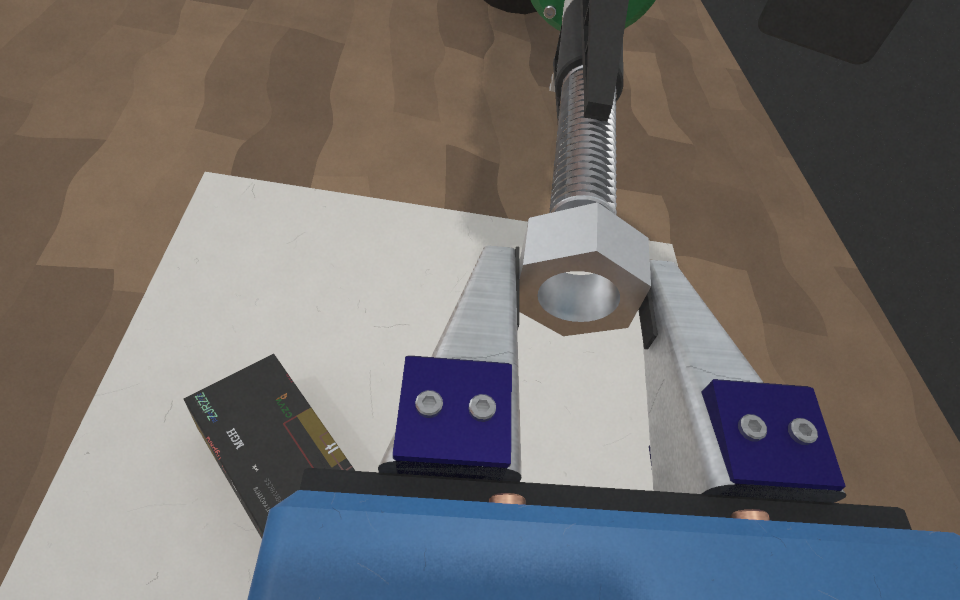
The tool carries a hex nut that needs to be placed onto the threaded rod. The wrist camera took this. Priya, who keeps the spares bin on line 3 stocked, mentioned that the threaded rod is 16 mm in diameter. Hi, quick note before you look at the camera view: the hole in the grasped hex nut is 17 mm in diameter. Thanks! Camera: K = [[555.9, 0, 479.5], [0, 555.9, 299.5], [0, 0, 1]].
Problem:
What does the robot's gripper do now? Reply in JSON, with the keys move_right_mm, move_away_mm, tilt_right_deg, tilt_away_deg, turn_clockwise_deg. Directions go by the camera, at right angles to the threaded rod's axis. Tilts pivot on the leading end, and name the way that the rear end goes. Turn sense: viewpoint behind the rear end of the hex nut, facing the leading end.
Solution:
{"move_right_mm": 0.0, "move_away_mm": 0.0, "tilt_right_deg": 0, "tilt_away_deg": 0, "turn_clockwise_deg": 0}
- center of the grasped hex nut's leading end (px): (580, 250)
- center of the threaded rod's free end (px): (582, 222)
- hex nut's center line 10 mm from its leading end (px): (578, 284)
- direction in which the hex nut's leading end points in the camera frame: [0.14, -0.79, 0.60]

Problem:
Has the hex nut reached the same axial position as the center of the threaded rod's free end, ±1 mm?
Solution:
no
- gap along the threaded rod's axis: 8.7 mm
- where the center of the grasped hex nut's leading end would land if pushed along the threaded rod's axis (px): (581, 222)
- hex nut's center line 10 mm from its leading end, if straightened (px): (578, 284)
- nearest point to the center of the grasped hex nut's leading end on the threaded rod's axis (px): (580, 250)
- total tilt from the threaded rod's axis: 0°
